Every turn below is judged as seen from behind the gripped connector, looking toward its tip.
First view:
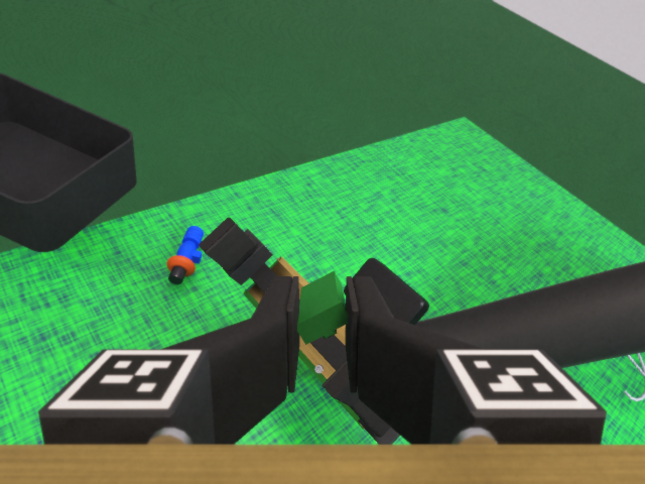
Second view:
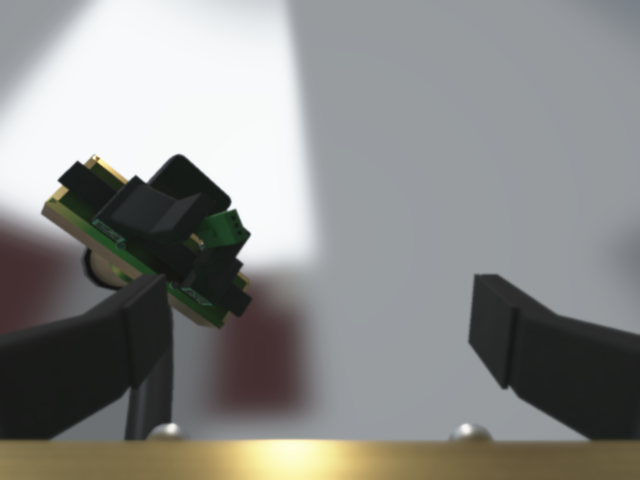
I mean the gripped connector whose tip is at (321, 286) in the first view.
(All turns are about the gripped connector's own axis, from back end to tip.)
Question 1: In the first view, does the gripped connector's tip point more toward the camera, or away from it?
away

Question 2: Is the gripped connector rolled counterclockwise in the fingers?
yes

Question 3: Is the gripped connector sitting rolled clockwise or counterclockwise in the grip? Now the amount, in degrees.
counterclockwise, 28 degrees
